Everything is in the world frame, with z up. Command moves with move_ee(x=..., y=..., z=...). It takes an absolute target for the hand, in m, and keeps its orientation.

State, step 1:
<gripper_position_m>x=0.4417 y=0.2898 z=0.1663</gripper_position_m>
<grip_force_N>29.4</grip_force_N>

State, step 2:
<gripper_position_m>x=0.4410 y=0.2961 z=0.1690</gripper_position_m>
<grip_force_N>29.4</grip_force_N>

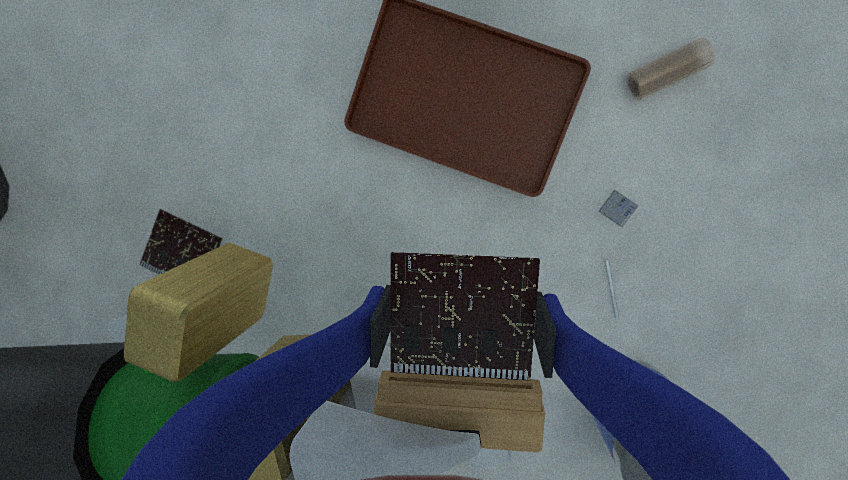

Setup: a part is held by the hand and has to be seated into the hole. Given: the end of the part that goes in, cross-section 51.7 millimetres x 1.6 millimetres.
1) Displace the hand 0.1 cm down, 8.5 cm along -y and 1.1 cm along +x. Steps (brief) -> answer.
Now at x=0.4410 y=0.2961 z=0.1690
Move by x=0.0110 y=-0.0850 z=-0.0010
x: 0.4410 + 0.0110 = 0.4520
y: 0.2961 - 0.0850 = 0.2111
z: 0.1690 - 0.0010 = 0.1680
Answer: move_ee(x=0.4520, y=0.2111, z=0.1680)

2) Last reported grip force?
29.4 N

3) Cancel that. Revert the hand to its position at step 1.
move_ee(x=0.4417, y=0.2898, z=0.1663)
